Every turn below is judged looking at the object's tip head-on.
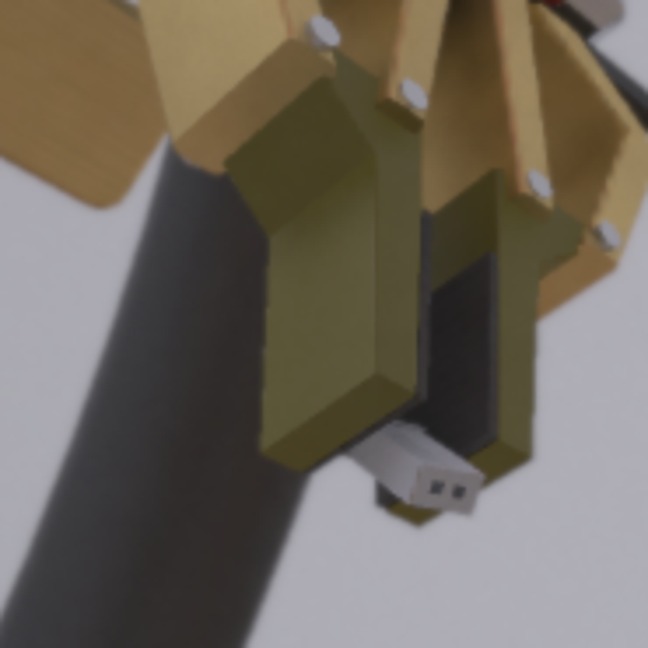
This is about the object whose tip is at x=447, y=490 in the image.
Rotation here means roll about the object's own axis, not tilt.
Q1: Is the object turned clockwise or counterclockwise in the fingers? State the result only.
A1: Counterclockwise
